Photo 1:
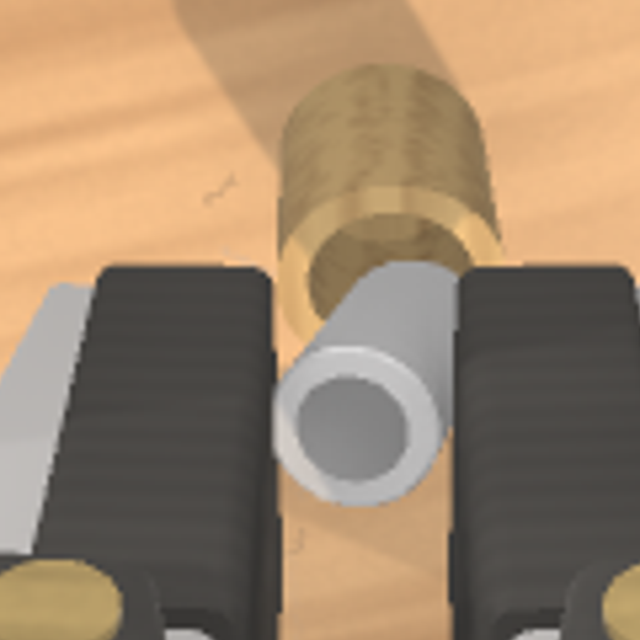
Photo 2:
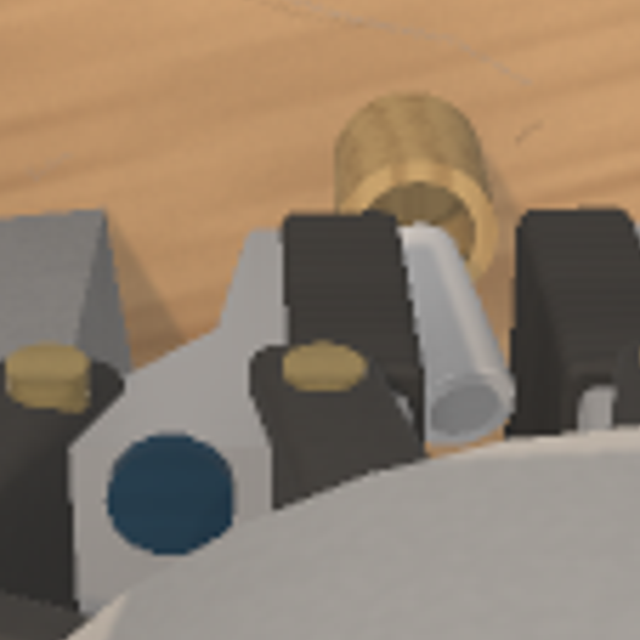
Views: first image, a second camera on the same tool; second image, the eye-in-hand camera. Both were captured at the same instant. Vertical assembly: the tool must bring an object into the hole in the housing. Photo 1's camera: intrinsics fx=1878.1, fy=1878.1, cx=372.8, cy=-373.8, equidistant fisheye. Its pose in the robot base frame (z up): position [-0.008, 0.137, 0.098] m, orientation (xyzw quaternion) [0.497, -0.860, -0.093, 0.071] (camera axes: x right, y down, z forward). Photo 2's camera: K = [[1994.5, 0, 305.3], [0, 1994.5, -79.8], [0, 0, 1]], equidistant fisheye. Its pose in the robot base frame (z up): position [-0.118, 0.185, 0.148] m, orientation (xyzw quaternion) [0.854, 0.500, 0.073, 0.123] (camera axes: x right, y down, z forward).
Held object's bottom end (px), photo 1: (413, 331)
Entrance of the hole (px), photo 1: (391, 283)
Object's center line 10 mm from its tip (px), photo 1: (373, 395)
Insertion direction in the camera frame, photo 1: [-0.03, -0.23, 0.97]
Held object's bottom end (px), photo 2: (407, 264)
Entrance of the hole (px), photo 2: (416, 236)
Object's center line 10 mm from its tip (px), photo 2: (445, 361)
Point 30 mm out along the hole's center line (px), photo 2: (442, 447)
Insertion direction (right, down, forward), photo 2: [0.00, -0.28, 0.96]
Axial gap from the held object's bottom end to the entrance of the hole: 5 mm
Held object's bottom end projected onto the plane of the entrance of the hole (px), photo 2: (404, 236)
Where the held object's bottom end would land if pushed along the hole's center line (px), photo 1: (409, 281)

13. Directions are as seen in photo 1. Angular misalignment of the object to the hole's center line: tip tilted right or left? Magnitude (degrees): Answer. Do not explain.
Right, 12 deg

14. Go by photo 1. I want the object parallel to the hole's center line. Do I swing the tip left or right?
Left

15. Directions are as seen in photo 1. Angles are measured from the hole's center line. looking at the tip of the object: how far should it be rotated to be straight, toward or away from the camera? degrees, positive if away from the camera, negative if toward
-18°

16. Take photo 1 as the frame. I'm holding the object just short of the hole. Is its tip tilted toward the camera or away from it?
Away from the camera.

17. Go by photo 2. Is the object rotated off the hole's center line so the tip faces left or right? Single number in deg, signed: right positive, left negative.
-11

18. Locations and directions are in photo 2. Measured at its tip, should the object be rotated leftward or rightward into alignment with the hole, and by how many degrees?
Rightward, 11°
